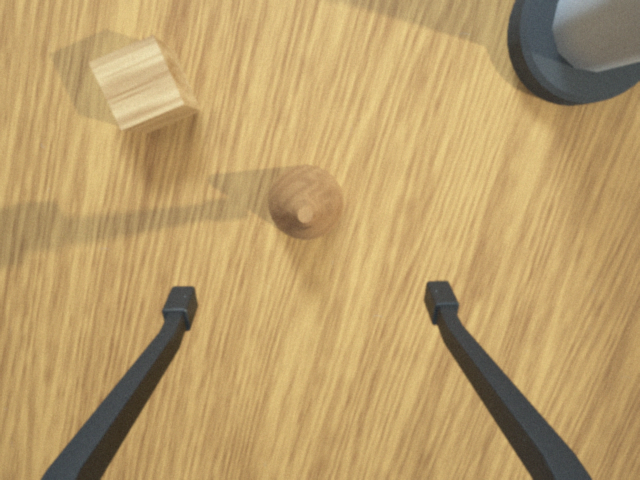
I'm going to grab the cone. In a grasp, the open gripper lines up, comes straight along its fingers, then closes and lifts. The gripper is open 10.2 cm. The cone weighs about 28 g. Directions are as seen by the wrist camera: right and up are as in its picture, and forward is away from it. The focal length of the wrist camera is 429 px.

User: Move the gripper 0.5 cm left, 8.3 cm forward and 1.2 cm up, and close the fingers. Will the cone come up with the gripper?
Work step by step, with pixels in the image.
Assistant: Open fingertips: [225, 260] and [384, 257]
Their height above the table: 1.8 cm
Way in: clear.
Between the pads: nothing. They close 1.4 cm to the side of it.
Answer: No.

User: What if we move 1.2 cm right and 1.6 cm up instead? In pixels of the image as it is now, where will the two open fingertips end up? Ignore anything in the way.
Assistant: [223, 260] and [450, 255]

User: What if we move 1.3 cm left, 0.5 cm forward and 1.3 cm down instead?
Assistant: [172, 323] and [394, 318]

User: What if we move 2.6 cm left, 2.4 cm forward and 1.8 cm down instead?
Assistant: [159, 326] and [362, 321]

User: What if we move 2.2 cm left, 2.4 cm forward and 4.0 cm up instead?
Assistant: [167, 210] and [370, 206]
